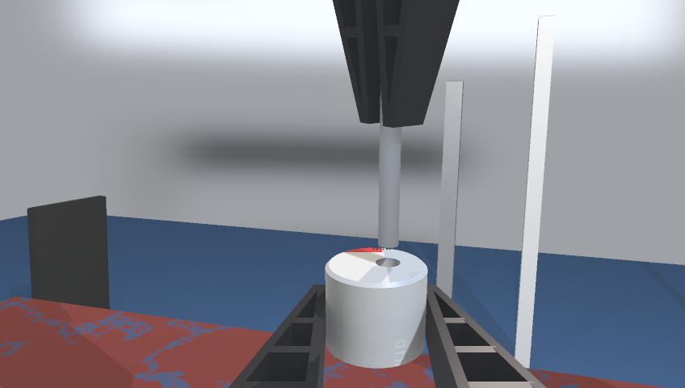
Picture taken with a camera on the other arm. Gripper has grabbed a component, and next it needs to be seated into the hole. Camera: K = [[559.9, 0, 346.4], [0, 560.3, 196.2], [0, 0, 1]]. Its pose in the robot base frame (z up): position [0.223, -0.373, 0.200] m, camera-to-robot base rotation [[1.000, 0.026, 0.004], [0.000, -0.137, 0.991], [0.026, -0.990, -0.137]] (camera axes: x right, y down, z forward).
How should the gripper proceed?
It's lined up and straight, so slide it straight in.
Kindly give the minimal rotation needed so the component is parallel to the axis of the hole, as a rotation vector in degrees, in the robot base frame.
[0, 0, 0]
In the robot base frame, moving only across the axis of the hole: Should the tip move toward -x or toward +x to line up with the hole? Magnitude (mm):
0.0 mm
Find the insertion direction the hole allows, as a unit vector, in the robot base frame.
[0.03, 0.12, -0.99]
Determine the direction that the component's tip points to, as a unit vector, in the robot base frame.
[0.03, 0.12, -0.99]
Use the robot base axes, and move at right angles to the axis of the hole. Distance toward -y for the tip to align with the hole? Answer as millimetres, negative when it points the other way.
0.0
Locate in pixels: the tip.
x=388, y=244
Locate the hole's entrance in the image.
x=387, y=262
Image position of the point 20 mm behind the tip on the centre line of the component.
x=389, y=180
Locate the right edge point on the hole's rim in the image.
x=400, y=262
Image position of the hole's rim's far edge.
x=388, y=258
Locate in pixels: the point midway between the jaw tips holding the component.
x=391, y=123
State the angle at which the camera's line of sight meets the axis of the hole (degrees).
69
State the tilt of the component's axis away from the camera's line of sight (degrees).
71
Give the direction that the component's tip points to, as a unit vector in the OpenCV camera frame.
[0.00, 0.97, 0.25]
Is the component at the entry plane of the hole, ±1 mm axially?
No
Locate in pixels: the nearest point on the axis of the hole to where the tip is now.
x=388, y=244
